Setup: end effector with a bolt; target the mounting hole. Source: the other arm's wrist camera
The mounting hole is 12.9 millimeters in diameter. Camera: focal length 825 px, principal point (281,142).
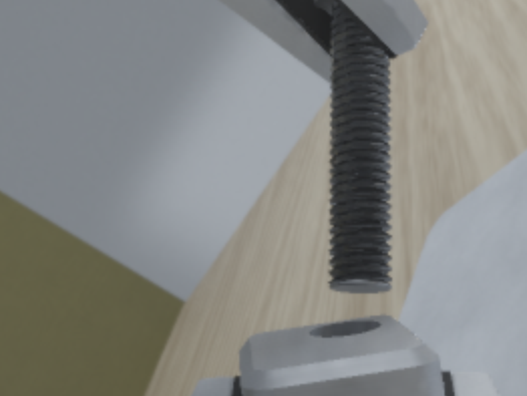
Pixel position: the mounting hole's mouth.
(345,328)
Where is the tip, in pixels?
(360,289)
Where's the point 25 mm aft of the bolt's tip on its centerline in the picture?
(360,157)
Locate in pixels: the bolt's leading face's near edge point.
(361,284)
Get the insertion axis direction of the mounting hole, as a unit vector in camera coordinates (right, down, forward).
[0.14, 0.99, -0.04]
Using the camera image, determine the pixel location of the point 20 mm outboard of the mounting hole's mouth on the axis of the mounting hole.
(329,216)
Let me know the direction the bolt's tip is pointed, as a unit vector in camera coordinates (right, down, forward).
[-0.03, 0.95, -0.31]
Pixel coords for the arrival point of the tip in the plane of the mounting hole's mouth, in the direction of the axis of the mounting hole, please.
(364,322)
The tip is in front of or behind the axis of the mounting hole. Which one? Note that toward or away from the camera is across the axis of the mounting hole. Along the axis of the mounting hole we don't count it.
Behind
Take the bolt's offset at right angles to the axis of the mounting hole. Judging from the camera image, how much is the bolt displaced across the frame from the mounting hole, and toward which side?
4 mm toward the right
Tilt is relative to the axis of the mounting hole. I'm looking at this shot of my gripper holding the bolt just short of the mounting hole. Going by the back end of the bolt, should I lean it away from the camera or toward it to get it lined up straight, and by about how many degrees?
Toward the camera, 16°
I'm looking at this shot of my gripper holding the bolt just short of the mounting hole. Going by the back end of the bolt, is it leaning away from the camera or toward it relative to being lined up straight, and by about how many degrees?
Away from the camera, 16°
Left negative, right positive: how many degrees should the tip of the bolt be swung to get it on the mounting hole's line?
8°
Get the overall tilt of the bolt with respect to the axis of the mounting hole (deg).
18
